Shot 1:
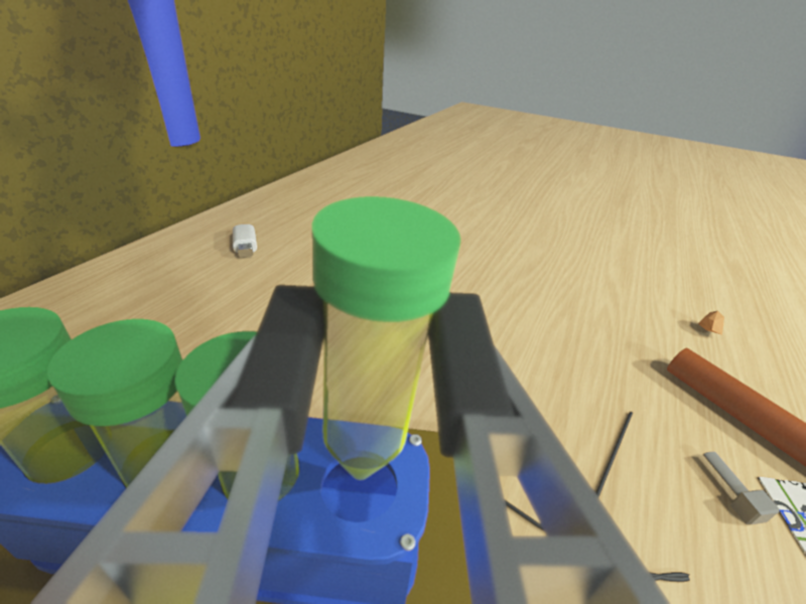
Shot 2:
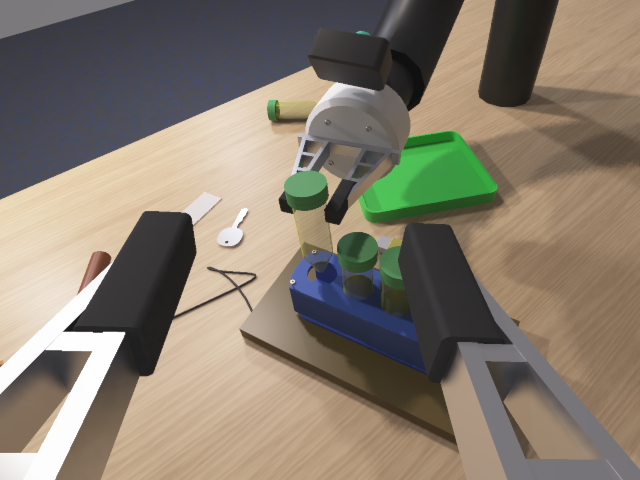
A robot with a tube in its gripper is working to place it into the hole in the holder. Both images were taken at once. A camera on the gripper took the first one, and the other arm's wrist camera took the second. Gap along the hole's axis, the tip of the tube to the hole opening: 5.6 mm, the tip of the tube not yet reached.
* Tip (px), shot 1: [360, 471]
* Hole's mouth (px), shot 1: [359, 483]
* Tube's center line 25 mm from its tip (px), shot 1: [365, 423]
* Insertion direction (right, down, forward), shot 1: [-0.07, 0.81, 0.59]
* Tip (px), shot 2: [321, 269]
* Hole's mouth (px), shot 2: [322, 273]
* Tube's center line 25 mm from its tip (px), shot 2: [317, 248]
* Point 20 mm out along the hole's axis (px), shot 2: [320, 257]
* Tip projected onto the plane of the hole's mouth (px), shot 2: [321, 274]
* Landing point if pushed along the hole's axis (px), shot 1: [360, 480]
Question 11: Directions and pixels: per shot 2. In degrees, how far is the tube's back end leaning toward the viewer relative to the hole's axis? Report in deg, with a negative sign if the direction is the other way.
-3
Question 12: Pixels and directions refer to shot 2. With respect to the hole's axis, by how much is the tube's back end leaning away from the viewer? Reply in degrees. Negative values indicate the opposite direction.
+3
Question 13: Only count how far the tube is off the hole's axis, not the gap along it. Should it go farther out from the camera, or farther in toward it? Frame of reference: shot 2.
Farther out from the camera, 0.9 mm.
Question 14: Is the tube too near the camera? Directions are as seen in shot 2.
Yes
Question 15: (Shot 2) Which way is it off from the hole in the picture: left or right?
Left
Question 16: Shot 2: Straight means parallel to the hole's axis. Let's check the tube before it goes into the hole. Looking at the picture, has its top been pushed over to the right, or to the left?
Left
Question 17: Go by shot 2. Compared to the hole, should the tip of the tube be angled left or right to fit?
Left.
